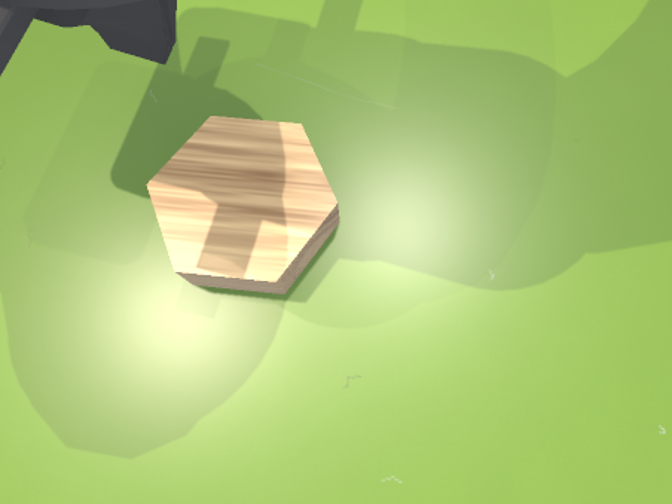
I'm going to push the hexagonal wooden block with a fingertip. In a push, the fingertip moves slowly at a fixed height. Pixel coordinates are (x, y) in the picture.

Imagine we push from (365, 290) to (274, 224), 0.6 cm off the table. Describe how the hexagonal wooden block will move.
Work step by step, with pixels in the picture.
In the picture, it goes mostly left.
The center of mass is at (247, 204).
The push's line passes through the center of mass.
Pushing left, through the center of mass, slides it with almost no turn.
Answer: It slides along with almost no turn.
